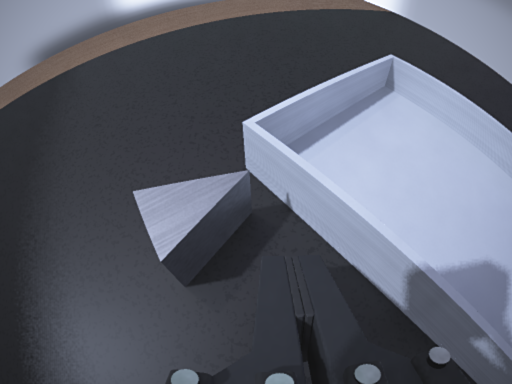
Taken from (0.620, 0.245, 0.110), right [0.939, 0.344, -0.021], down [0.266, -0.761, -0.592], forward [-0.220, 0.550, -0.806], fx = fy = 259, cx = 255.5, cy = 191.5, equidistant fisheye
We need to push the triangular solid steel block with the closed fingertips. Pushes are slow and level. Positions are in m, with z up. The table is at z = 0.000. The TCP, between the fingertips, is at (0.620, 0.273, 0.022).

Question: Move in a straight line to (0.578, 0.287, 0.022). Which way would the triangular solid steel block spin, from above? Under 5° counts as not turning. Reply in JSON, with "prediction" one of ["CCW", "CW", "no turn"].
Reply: {"prediction": "CCW"}

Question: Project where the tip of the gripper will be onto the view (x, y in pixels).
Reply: (200, 214)
